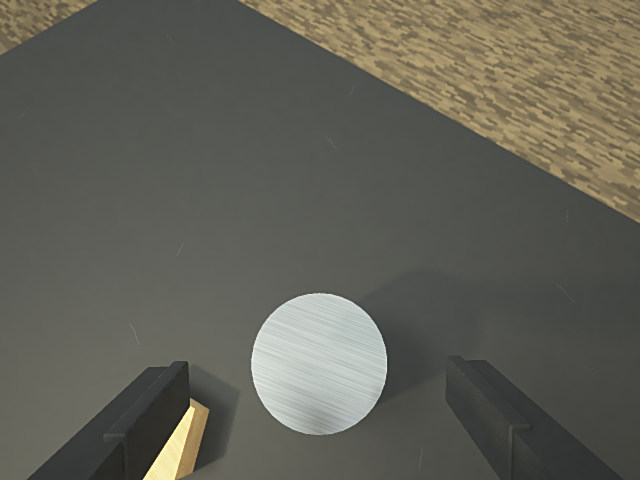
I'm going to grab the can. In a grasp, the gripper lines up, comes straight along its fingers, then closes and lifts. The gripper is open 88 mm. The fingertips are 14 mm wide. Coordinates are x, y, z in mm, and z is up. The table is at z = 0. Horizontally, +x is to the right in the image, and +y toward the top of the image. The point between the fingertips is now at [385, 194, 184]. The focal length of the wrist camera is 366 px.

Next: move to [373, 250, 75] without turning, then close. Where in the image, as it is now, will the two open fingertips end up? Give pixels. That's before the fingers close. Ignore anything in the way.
[236, 308] and [365, 305]

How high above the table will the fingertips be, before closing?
75 mm

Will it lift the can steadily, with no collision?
No.
